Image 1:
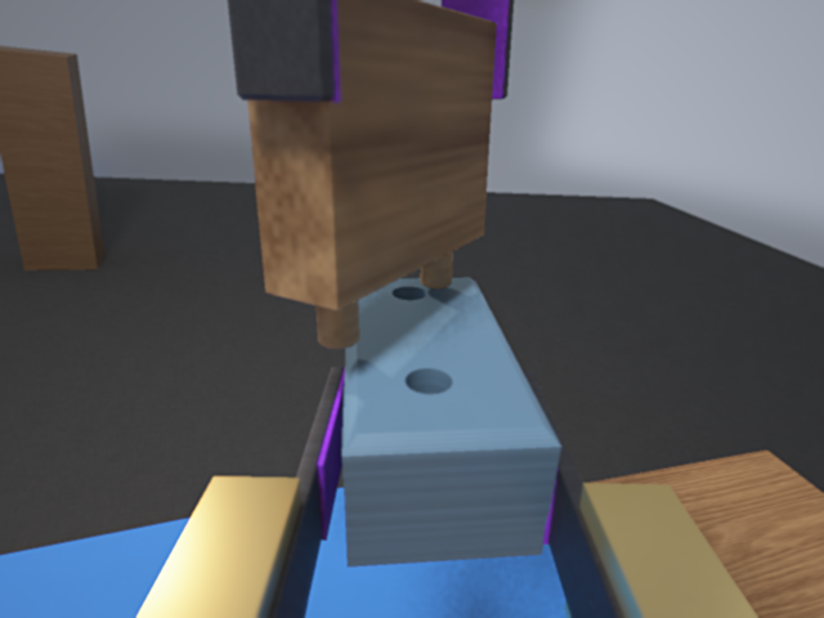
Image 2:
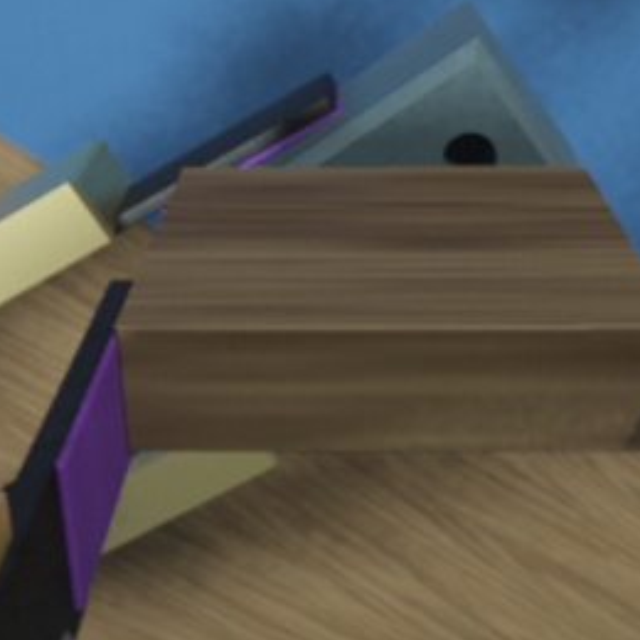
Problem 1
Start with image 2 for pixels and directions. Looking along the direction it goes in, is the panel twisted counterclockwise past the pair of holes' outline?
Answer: No.
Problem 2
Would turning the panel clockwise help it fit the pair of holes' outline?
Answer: No.
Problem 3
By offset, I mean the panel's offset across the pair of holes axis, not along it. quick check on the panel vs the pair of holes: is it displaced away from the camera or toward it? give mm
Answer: toward the camera, 8 mm
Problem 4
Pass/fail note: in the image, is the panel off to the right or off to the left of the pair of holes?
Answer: Off to the right
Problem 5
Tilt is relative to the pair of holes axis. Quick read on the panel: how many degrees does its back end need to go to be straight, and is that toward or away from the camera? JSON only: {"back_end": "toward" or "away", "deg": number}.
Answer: {"back_end": "away", "deg": 3}
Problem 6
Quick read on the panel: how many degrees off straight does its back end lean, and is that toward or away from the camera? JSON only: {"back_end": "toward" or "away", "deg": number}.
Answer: {"back_end": "toward", "deg": 3}
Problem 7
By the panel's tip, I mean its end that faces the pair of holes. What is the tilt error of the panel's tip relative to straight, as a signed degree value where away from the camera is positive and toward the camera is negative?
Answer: +3°
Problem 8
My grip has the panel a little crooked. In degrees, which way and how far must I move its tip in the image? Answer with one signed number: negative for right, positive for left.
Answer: -3°
